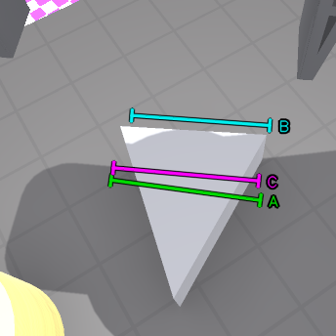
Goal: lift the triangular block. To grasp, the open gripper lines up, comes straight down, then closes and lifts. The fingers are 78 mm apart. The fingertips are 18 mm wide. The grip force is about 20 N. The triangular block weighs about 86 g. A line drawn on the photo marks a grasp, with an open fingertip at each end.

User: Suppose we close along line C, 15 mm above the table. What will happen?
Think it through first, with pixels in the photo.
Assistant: Open fingertips: [113, 167] and [258, 180]
Way in: clear.
The fingers overlap it by 14 mm from their tips.
Width at the pads: 66 mm
Once gripped, the pads press on it about 25° from head-on.
Weight: about 86 g
Center of mass: [189, 191], 10 mm horizontally from the middle of where it's gripped
The pads can hold that.
Answer: It's held firmly, and lifts cleanly.
